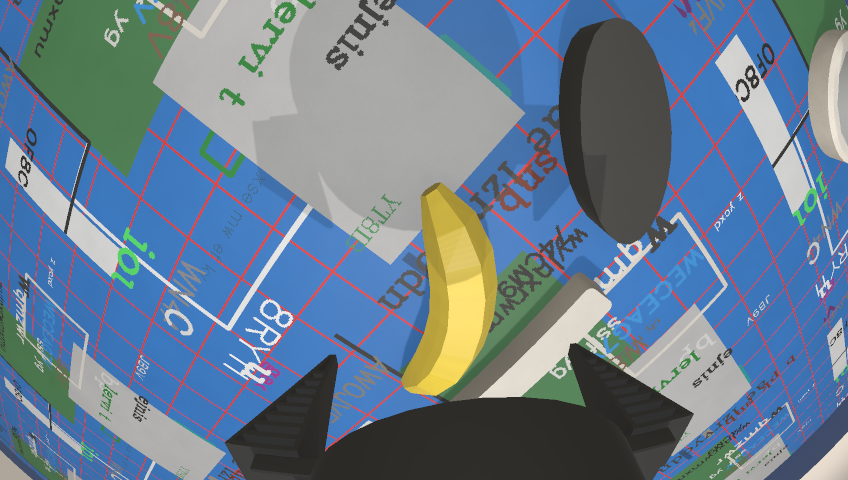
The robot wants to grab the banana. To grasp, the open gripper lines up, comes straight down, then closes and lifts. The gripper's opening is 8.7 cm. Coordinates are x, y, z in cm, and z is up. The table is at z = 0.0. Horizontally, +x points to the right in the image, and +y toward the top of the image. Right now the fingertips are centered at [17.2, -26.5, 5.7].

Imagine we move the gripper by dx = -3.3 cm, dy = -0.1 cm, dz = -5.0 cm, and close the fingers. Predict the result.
A finger hits the banana on the way in.

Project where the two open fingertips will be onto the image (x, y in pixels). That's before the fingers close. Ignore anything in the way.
[290, 293] and [468, 288]

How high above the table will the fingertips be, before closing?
0.7 cm

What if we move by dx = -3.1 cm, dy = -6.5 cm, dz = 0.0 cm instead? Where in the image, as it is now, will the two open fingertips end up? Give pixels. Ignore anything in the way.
[292, 456] and [474, 457]

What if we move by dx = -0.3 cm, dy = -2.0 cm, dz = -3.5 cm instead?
[348, 345] and [532, 338]

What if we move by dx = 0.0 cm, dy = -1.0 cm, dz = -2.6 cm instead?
[350, 339] and [546, 331]

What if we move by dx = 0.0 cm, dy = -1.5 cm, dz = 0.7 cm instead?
[339, 401] and [566, 389]
